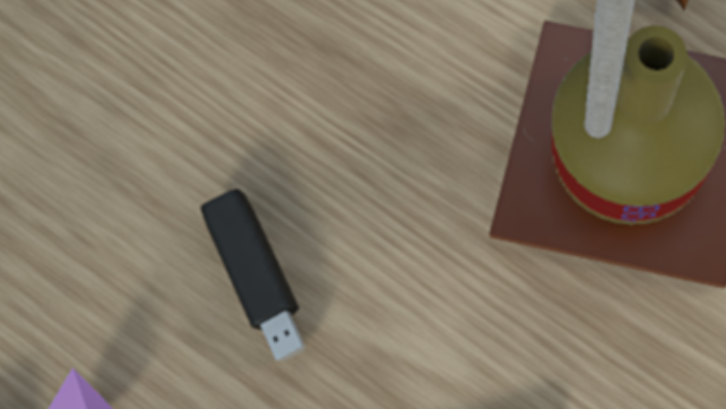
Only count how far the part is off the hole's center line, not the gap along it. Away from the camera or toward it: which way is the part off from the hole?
toward

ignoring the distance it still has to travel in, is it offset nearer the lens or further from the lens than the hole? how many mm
nearer the lens, 22.5 mm

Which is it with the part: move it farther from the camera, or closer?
Move it farther from the camera, 22.5 mm.

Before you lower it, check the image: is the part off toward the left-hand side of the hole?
Yes

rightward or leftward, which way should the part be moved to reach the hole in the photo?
rightward
